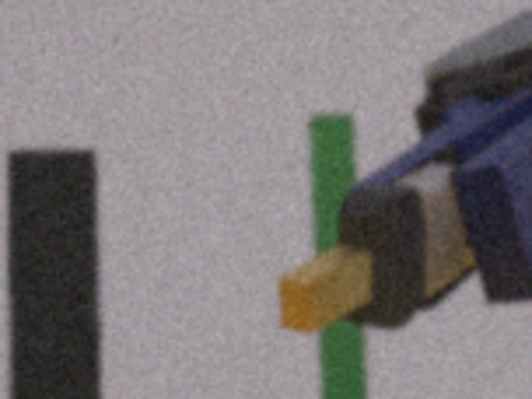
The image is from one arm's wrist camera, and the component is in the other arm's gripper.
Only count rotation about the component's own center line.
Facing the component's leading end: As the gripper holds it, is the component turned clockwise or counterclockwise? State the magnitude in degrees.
Clockwise, 15 deg
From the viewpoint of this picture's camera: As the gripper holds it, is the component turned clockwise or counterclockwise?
Clockwise
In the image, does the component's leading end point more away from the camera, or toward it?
Toward
